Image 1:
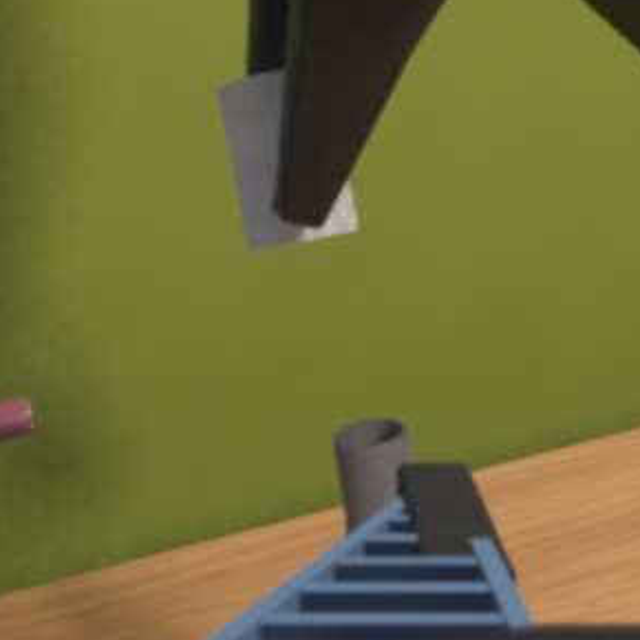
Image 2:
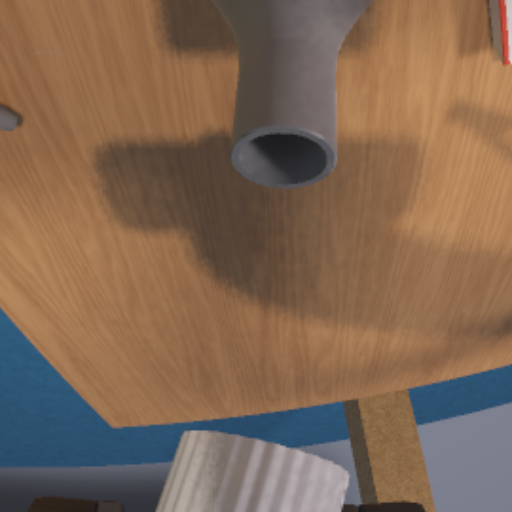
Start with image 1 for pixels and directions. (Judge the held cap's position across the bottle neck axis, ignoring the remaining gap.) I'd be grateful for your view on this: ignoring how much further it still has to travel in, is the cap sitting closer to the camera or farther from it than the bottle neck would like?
closer

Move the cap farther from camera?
Yes

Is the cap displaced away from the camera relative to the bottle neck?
No

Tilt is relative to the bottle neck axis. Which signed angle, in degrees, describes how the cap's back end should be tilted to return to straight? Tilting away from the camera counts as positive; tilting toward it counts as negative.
-11°

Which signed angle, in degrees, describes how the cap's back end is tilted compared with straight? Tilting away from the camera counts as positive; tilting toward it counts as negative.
+11°

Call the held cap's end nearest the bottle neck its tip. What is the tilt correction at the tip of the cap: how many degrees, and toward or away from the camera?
11° away from the camera

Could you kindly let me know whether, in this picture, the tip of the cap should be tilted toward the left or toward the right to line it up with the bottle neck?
The tip should be tilted toward the left.

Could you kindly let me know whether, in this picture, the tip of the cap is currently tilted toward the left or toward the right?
The tip is tilted toward the right.

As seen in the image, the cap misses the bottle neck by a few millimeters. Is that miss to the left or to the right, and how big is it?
To the left, 6 mm

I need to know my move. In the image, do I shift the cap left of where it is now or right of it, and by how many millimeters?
Right of it, 6 mm

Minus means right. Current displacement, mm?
6 mm
